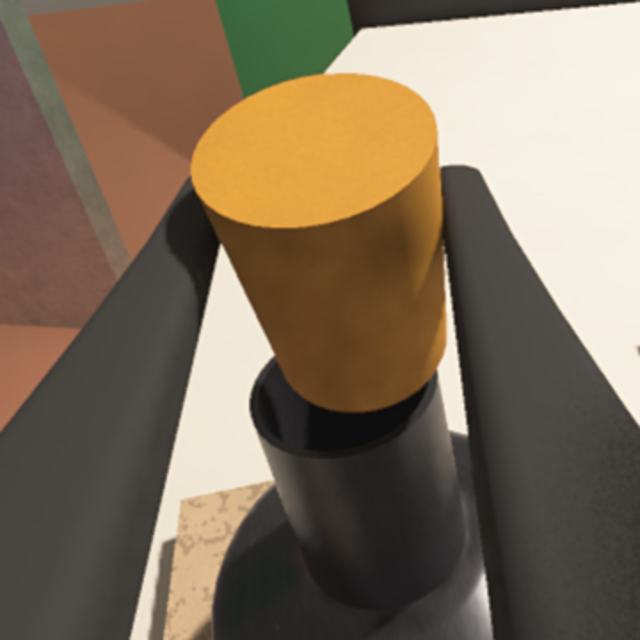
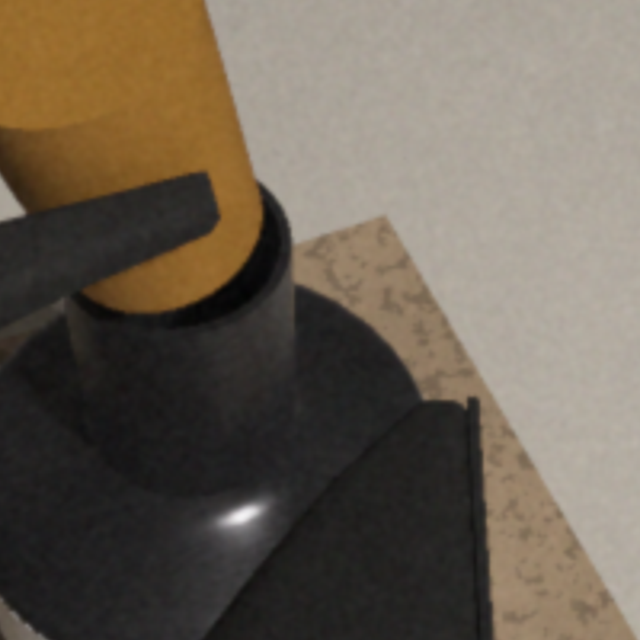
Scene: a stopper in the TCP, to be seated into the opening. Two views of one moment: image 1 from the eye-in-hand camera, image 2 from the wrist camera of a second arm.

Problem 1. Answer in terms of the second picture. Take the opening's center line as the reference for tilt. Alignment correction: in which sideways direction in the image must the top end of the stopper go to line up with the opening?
Right

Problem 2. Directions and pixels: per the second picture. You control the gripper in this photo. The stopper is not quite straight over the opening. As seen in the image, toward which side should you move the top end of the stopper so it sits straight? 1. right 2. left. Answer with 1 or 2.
1

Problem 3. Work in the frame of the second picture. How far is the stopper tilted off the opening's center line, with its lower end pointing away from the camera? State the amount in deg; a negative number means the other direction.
3

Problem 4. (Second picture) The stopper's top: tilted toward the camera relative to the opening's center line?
yes

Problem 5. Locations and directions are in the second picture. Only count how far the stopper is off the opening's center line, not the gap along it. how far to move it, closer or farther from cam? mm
farther, 5.5 mm

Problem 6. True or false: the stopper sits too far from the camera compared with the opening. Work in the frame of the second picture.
False

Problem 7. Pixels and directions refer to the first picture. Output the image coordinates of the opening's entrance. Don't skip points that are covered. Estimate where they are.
(342, 383)

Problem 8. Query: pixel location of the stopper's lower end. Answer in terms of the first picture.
(362, 338)

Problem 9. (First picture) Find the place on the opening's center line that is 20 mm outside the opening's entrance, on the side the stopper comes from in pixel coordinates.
(315, 285)

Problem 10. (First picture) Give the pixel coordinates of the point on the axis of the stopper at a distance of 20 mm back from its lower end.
(339, 246)

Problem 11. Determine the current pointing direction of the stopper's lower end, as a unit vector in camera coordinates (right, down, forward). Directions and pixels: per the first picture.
[0.16, 0.71, 0.68]

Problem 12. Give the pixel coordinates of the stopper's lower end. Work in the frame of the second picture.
(160, 224)

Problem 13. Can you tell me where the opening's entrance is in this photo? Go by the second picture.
(173, 243)

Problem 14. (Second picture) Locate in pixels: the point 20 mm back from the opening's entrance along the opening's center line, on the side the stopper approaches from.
(160, 138)

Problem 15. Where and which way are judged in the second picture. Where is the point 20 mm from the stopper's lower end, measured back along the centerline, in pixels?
(113, 124)

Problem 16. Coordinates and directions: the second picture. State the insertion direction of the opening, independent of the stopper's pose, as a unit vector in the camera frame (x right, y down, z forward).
[-0.03, 0.59, 0.80]

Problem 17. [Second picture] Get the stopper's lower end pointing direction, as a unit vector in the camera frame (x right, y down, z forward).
[0.15, 0.51, 0.85]

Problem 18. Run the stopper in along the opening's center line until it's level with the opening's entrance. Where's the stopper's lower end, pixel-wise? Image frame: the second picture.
(167, 276)

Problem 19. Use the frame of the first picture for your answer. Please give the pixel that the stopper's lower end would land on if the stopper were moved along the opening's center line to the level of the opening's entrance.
(374, 387)

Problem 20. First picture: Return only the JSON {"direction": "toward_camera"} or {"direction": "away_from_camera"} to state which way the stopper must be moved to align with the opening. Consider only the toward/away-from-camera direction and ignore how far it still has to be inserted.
{"direction": "away_from_camera"}

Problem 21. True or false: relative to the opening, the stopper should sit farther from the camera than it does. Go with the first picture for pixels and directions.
True
